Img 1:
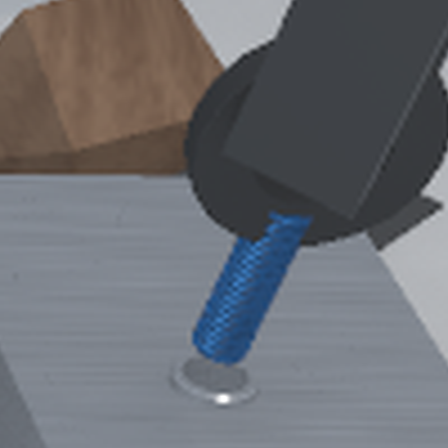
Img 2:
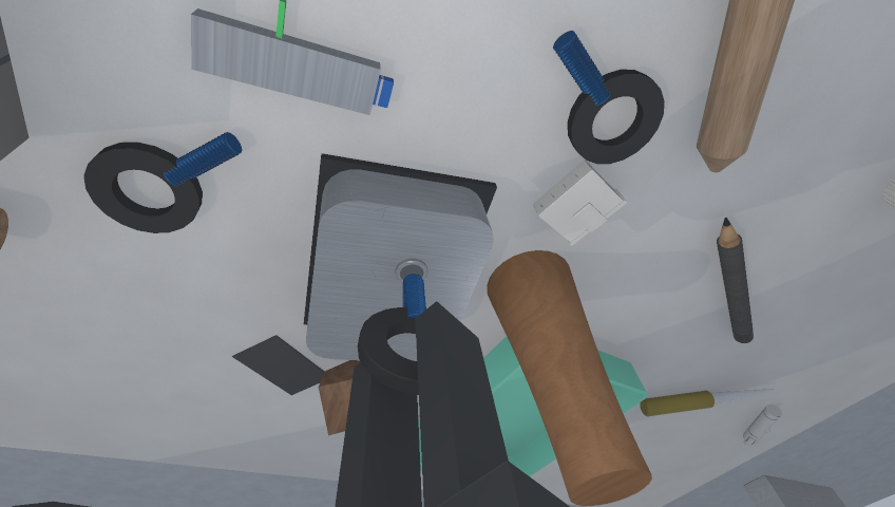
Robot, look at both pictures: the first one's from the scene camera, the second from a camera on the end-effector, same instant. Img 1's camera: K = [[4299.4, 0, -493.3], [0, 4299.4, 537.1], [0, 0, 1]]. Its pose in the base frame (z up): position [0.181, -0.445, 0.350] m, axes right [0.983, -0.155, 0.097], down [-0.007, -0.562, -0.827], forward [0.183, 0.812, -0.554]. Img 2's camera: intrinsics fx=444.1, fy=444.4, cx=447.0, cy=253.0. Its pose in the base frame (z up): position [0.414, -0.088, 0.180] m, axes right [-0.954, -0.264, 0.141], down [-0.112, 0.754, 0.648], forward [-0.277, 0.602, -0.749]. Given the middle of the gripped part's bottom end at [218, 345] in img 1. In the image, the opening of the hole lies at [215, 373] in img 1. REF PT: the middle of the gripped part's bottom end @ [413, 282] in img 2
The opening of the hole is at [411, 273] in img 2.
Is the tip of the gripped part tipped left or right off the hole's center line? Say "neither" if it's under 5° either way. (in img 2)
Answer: neither
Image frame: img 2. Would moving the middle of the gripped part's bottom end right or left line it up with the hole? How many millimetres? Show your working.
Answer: Tip at [413, 282], hole at [411, 273]
Gap along the axis ≈ 4.2 mm
Pushed straight in, it lands at [412, 274]
Its miss has a component of 0.4 px right
Scale that way ≈ 2.66 px/mm
Offset = 0.4 / 2.66 = 0.2 mm
Answer: 0.2 mm left
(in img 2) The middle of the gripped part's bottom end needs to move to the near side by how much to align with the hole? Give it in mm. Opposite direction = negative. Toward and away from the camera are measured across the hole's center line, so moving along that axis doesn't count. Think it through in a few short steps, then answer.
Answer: Img 2: tip at [413, 282], hole at [411, 273]
Img 1: tip at [218, 345], hole at [215, 373]
Let g be the gap along the axis, d the offset away from img 2's camera, and s the offset to the right in img 2
s ≈ 0.1 mm
In img 2 it looks 3.3 mm out along the axis: 0.69 g + 0.73 d = 3.3
In img 1 it looks -0.4 mm across the axis (right is positive): -0.65 d - 0.76 s = -0.4
Solving: g = 4.3 mm, d = 0.5 mm
Answer: 0.5
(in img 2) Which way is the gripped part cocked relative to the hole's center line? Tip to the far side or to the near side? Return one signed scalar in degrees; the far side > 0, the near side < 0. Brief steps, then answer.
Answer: If it were straight, the gripped part would be seen about 44° from end-on
It's seen about 31° from end-on
Its tail end leans 44 - 31 = 13° to the near side, so its tip points to the far side
Answer: 13
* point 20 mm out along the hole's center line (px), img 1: [244, 245]
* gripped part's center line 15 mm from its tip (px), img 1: [258, 263]
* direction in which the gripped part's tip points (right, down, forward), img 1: [-0.23, 0.69, 0.69]
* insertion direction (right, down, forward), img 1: [-0.10, 0.83, 0.55]
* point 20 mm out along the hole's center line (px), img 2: [416, 313]
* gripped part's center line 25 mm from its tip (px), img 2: [415, 322]
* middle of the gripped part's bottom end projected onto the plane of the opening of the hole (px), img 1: [212, 372]
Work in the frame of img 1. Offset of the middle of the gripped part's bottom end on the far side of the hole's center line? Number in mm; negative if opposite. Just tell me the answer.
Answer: 0.3
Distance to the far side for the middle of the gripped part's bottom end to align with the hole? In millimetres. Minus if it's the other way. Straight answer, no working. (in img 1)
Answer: -0.3
